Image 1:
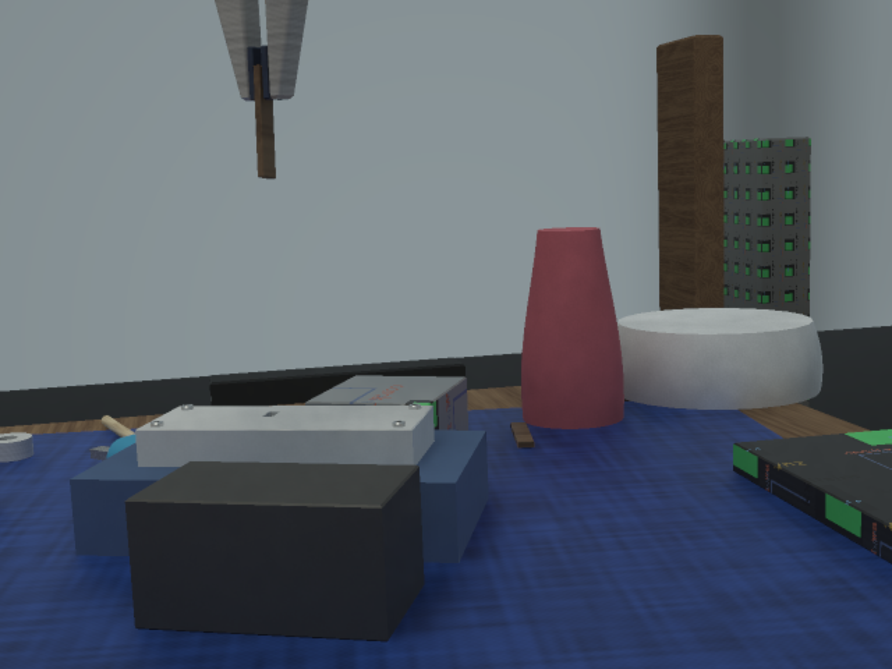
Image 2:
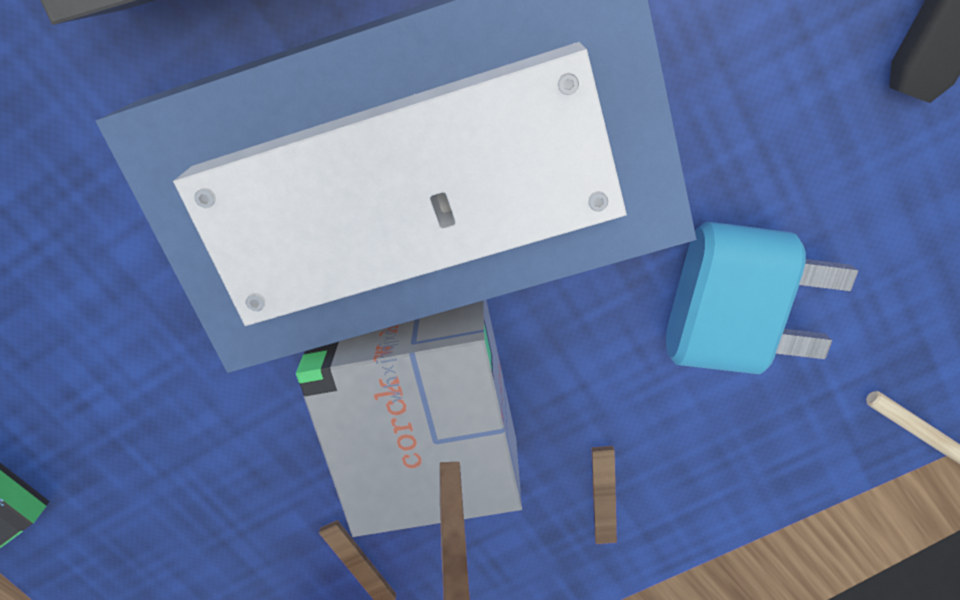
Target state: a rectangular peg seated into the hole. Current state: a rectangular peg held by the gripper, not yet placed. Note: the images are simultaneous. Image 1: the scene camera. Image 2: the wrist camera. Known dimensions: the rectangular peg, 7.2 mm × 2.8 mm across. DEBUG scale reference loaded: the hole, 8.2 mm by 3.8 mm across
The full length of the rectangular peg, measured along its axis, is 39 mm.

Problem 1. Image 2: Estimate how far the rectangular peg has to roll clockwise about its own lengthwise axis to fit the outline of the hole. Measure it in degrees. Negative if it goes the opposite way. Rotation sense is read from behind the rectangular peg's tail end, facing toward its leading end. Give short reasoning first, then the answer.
Across its leading end, its midline runs from (439, 480) to (459, 479)
Matched to the hole, that would run from (439, 482) to (459, 476)
So it's rolled about 18° clockwise
Answer: -18

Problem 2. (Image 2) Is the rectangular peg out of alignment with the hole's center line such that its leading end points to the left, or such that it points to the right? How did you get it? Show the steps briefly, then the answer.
Leading end at (449, 479)
10 mm back along its center line: (452, 537)
If it were straight, that would be at (447, 530)
The difference has a component of 6.1 px to the right
At about 7.94 px/mm, that's 6.1 / 7.94 = 0.8 mm
Its tail end leans asin(0.8 / 10) = 5° that way, so its leading end points to the left
Answer: left

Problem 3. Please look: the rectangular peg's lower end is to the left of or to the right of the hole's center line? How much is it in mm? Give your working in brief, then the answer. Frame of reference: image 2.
Leading end at (449, 479), hole at (442, 210)
Gap along the axis ≈ 81.8 mm
Pushed straight in, it lands at (459, 256)
Its miss has a component of 20.2 px to the right
Scale that way ≈ 4.35 px/mm
Offset = 20.2 / 4.35 = 4.6 mm
Answer: right, 4.6 mm

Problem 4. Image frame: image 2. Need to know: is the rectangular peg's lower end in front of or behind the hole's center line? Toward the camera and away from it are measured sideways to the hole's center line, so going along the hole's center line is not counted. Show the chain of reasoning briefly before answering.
Image 2: leading end at (449, 479), hole at (442, 210)
Image 1: leading end at (266, 178), hole at (271, 413)
Let g be the gap along the axis, d the offset away from image 2's camera, and s the offset to the right in image 2
s ≈ 4.7 mm
In image 2 it looks 36.3 mm out along the axis: 0.32 g + 0.95 d - 0.04 s = 36.3
In image 1 it looks 82.3 mm out along the axis: 0.98 g + 0.15 d + 0.13 s = 82.3
Solving: g = 81.7 mm, d = 10.9 mm
Answer: behind

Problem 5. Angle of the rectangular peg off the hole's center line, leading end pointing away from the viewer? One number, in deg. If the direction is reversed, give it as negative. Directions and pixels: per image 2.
-7

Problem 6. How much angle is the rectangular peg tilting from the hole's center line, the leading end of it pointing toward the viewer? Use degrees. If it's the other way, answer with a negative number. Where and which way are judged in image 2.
7
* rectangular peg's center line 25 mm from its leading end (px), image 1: (264, 106)
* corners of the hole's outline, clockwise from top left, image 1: (262, 416), (269, 411), (279, 411), (272, 416)
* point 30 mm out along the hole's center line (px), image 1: (266, 329)
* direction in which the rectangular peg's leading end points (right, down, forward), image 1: [0.04, 1.00, 0.00]
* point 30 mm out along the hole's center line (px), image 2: (437, 261)
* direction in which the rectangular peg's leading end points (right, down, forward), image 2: [-0.07, -0.54, 0.84]
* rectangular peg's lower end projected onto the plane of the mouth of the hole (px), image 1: (280, 406)

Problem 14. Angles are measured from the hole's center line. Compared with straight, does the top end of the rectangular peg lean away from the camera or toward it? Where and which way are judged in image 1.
away

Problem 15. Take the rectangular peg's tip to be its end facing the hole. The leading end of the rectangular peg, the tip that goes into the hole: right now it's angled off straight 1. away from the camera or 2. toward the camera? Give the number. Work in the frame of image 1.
2
